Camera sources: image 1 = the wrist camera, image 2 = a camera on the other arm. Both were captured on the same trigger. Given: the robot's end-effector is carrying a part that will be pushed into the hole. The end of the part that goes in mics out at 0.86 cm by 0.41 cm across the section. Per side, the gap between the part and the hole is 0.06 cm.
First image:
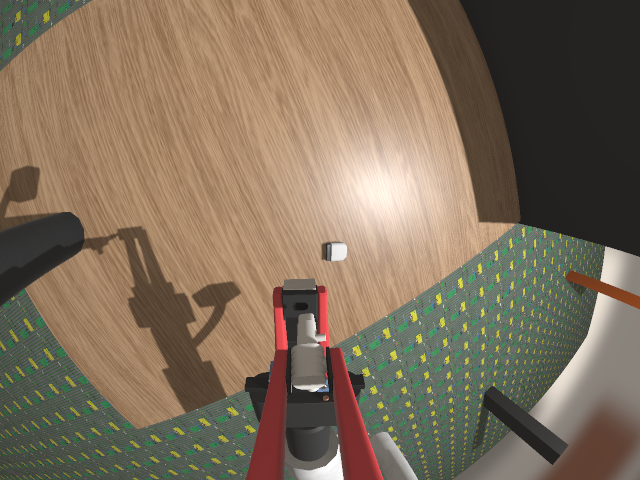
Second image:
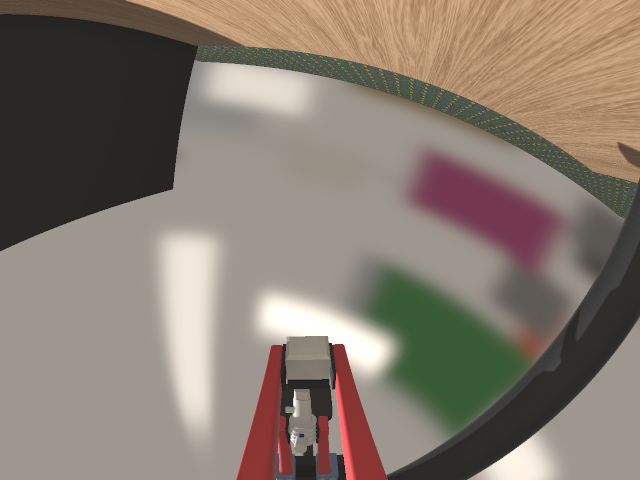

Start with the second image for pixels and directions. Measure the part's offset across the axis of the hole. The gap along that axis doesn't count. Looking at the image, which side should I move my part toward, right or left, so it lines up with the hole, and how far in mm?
Right, 3.7 mm
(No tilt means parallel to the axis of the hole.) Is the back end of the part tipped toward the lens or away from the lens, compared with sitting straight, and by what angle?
Toward the lens, 14°
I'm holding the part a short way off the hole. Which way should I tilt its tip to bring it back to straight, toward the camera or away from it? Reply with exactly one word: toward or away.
toward
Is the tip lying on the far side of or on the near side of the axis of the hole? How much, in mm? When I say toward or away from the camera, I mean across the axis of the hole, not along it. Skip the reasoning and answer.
0.4 mm to the far side
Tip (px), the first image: (306, 316)
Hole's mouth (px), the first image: (299, 306)
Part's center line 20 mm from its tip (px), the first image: (307, 344)
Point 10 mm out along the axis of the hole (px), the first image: (299, 315)
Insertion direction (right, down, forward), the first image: [-0.04, -0.30, 0.95]
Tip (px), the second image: (301, 389)
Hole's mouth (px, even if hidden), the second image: (308, 377)
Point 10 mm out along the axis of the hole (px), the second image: (308, 388)
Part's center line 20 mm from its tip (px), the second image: (302, 415)
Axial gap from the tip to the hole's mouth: 11.4 mm
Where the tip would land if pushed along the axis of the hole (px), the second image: (301, 377)
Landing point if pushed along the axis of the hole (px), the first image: (306, 305)
